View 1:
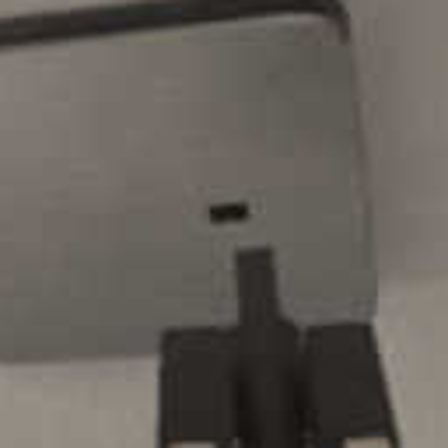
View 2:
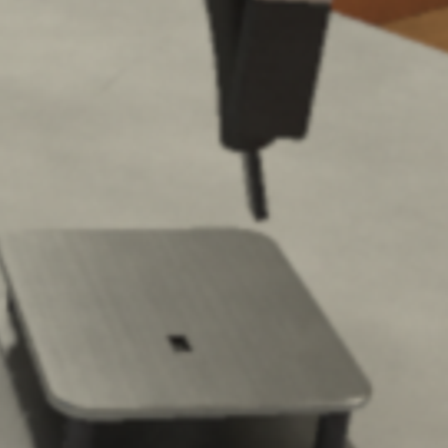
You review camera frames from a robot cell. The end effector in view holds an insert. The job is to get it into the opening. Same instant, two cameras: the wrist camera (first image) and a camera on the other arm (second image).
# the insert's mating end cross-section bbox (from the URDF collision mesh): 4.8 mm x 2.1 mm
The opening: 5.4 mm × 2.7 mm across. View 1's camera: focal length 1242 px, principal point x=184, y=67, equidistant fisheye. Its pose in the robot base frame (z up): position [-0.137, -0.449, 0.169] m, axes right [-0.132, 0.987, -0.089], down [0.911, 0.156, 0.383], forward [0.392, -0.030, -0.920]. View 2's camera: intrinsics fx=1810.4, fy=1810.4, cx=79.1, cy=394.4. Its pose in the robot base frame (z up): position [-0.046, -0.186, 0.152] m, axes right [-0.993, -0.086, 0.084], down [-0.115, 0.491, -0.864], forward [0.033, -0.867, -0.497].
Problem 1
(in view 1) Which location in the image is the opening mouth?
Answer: x=228, y=213

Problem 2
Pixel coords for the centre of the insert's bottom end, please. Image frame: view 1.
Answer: x=253, y=254

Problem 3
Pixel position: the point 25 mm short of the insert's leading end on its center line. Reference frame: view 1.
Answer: x=270, y=421

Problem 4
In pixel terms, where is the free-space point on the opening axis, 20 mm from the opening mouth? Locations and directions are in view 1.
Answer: x=219, y=289

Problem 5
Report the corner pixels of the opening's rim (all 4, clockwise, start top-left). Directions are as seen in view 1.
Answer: x=208, y=206, x=246, y=203, x=248, y=219, x=211, y=223

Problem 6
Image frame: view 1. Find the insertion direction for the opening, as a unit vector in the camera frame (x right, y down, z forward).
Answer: [0.09, -0.38, 0.92]

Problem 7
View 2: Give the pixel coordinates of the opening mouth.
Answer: x=179, y=343

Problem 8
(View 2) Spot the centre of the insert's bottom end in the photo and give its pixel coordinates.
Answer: x=258, y=213

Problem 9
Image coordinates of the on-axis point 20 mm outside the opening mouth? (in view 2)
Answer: x=193, y=231

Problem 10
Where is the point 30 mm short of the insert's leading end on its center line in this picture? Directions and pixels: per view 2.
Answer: x=235, y=36

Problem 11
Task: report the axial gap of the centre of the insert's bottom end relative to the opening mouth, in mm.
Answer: 25.5 mm

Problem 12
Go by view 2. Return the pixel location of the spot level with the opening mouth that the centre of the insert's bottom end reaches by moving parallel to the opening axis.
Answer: x=237, y=359

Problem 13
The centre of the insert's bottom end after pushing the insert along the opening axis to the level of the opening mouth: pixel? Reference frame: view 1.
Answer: x=261, y=158

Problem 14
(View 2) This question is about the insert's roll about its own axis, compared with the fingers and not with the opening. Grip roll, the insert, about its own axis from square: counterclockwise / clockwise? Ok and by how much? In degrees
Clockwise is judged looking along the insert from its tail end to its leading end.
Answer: Counterclockwise, 6°

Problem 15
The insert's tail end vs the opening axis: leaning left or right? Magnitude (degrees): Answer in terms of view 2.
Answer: Left, 13°

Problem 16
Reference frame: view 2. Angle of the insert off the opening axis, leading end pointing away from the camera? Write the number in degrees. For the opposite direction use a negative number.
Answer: 9

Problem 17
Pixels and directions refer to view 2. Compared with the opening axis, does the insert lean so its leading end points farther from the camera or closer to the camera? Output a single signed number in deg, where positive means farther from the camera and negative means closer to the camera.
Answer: 9

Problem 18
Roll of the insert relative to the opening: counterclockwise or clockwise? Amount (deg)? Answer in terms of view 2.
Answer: Clockwise, 2°

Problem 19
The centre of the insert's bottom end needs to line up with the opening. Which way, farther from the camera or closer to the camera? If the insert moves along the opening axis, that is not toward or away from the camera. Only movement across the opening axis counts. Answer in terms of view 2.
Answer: Farther

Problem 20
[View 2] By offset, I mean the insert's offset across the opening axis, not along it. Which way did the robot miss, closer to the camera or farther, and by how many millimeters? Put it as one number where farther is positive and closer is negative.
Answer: -2.8 mm

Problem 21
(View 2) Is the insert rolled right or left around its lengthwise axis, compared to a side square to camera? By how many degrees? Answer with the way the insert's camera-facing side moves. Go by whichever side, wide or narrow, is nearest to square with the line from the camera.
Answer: Hard to tell from this view: probably between 22° left and 28° right. A closer look or another angle would help.

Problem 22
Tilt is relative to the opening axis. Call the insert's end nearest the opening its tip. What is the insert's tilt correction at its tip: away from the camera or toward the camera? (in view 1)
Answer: The tip needs 14° away from the camera.

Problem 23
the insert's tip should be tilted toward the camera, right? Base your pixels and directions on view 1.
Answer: no
